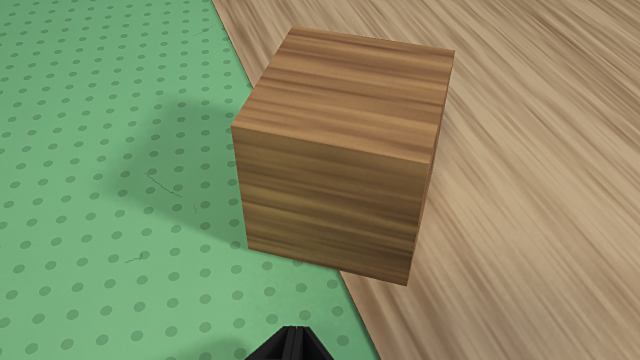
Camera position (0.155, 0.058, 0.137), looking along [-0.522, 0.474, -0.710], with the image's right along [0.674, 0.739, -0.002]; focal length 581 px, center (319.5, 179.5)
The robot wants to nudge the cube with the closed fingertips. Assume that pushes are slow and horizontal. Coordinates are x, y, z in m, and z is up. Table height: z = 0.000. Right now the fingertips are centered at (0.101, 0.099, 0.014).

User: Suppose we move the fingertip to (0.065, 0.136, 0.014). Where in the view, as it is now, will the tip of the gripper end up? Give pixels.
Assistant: (311, 189)

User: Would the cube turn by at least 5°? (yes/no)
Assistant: yes

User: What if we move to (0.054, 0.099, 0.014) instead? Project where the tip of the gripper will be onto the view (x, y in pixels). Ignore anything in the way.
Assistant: (184, 232)

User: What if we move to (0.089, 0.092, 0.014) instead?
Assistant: (239, 332)

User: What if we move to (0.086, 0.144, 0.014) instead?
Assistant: (380, 214)
